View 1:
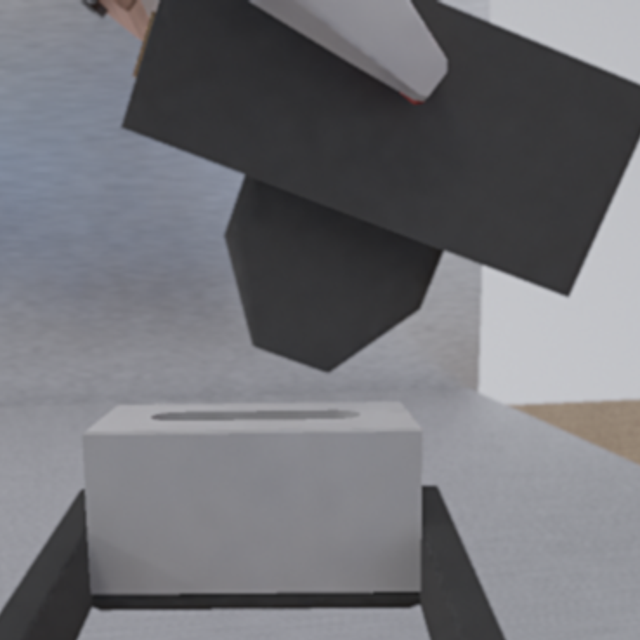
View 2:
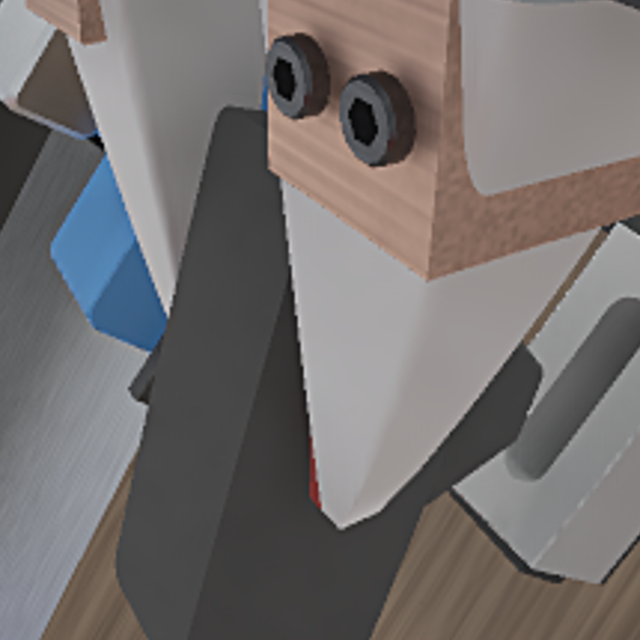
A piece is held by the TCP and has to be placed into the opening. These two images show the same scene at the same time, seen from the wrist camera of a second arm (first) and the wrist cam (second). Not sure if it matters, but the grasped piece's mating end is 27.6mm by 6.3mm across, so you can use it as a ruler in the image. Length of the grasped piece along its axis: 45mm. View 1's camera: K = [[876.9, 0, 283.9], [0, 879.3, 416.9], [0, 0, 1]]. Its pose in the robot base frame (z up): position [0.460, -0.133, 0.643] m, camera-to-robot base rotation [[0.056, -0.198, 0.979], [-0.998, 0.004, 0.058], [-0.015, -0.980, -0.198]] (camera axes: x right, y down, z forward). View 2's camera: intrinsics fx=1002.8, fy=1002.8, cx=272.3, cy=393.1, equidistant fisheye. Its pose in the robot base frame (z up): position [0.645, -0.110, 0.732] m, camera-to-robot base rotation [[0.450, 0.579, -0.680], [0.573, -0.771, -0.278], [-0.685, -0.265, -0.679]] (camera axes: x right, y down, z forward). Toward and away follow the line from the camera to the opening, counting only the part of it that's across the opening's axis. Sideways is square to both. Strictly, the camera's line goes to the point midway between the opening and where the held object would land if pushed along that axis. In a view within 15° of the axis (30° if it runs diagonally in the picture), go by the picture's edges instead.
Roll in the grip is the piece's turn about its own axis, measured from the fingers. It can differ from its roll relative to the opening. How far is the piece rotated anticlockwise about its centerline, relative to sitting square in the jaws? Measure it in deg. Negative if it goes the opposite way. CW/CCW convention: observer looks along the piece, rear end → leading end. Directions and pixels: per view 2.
1

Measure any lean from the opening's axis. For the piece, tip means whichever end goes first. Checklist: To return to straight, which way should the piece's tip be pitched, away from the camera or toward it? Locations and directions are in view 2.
The tip should be pitched 8° away from the camera.

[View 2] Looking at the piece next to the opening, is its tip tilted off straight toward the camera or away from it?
Its tip is tilted off toward the camera.

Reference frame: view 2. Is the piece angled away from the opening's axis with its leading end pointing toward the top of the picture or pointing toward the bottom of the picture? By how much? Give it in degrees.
up, 20 degrees

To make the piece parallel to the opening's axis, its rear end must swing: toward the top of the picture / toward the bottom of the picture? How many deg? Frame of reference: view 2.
up, 20 degrees

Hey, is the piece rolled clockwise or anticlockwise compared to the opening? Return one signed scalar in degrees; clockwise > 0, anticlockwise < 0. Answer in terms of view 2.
-2

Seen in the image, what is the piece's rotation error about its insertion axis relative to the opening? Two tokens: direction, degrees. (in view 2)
anticlockwise 2

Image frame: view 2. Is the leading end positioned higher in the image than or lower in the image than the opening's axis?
lower

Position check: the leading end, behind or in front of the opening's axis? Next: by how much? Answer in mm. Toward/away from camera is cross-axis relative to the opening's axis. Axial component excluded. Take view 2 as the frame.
behind, 1.4 mm

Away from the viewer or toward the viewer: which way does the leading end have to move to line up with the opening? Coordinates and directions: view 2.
toward

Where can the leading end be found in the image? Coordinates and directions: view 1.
(290, 358)

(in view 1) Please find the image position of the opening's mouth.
(255, 415)

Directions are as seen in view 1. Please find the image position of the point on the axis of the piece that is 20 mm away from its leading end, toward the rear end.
(344, 215)

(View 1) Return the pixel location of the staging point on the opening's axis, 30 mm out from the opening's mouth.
(250, 188)

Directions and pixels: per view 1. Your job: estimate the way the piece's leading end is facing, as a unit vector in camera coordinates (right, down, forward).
[-0.35, 0.91, 0.24]

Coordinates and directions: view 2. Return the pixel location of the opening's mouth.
(577, 390)

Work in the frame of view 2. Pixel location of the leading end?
(524, 403)

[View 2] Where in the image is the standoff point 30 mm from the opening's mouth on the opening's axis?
(454, 318)

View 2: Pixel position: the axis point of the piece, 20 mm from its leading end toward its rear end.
(397, 406)

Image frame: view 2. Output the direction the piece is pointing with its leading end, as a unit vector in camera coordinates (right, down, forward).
[0.86, -0.01, 0.51]

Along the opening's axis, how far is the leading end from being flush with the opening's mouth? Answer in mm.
7.8 mm

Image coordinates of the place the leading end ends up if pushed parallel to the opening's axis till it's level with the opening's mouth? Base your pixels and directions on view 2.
(552, 417)

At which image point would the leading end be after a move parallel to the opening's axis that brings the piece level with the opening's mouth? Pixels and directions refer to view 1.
(291, 415)
